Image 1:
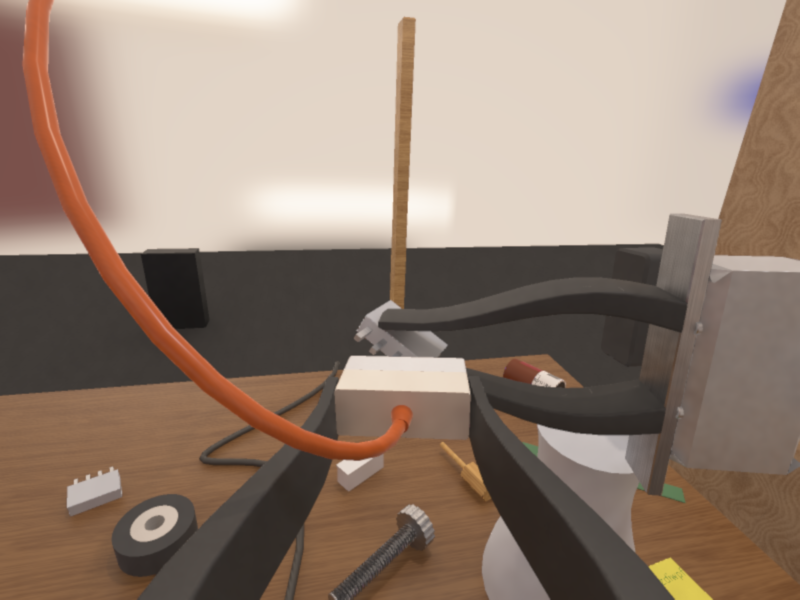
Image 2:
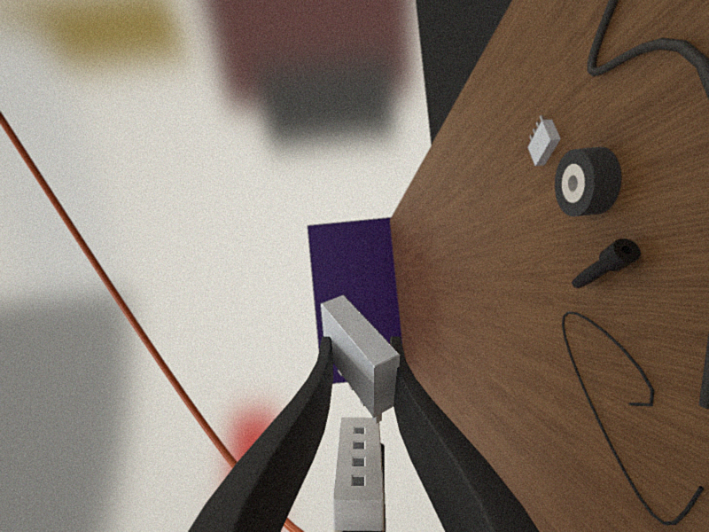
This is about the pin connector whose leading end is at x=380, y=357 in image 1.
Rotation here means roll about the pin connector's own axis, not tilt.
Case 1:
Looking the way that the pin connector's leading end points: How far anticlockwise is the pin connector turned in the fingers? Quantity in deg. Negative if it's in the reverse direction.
32
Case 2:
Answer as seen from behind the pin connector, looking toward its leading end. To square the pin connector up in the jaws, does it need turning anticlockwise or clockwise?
clockwise
